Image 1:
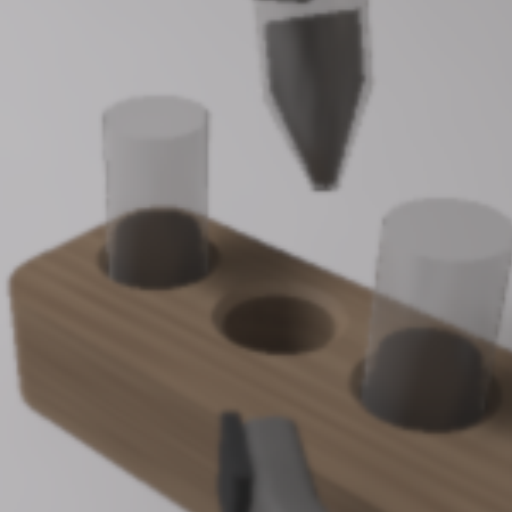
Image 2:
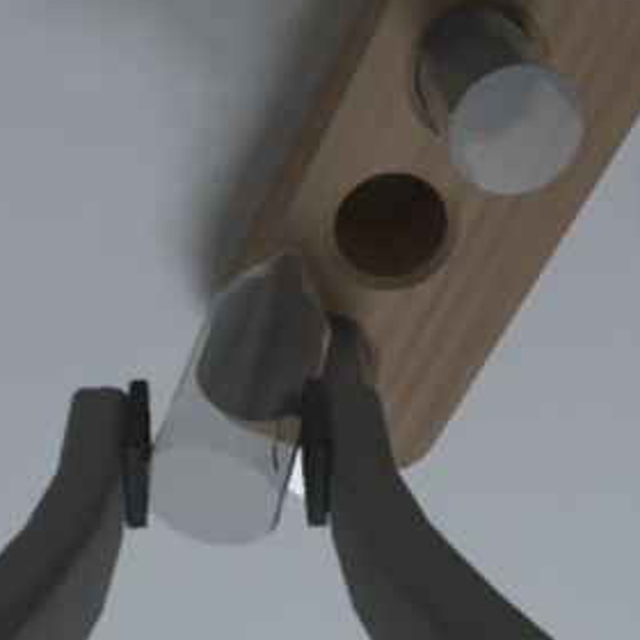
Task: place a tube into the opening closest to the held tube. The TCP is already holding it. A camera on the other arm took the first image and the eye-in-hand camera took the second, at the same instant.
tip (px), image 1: x=325, y=189
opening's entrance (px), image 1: x=279, y=316
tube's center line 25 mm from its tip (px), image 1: x=312, y=25
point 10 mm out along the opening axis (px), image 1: x=282, y=261
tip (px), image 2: x=291, y=259
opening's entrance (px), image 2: x=392, y=230
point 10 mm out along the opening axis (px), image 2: x=400, y=257
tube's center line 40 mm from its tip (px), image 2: x=223, y=458
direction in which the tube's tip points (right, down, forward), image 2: [0.24, -0.66, 0.71]
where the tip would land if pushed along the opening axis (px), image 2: x=286, y=219
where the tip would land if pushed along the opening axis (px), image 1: x=319, y=267
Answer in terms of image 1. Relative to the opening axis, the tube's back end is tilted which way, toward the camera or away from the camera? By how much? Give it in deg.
away, 17.2 degrees
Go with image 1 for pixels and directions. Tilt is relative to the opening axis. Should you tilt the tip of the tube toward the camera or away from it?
away
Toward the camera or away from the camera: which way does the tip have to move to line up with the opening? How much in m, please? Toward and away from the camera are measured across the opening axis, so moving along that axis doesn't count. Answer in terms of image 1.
toward, 0.0156 m
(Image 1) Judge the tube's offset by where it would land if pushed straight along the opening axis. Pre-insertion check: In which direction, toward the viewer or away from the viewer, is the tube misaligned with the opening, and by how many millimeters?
Away from the viewer, 15.6 mm
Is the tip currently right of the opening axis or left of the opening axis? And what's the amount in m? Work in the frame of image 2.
left, 0.0156 m
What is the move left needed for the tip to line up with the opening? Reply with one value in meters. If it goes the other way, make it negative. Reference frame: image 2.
-0.0156
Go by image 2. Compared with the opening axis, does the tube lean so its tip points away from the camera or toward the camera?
toward
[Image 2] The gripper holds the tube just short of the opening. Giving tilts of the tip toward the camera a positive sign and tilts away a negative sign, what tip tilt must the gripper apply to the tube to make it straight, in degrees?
-8.9°
